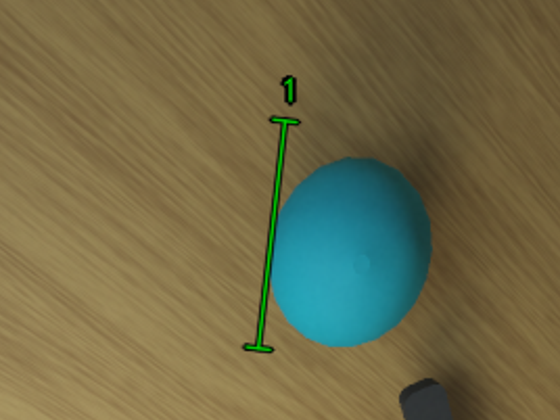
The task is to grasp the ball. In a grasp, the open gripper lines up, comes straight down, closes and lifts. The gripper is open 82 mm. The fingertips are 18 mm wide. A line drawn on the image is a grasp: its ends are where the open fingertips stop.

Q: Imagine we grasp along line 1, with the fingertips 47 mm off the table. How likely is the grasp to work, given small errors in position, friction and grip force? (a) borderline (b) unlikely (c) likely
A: b
